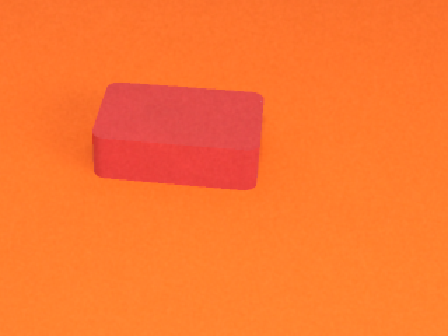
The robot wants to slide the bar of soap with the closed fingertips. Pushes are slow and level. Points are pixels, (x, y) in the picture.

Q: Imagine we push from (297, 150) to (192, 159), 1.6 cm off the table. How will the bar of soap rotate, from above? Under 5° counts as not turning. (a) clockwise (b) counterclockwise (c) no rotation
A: a
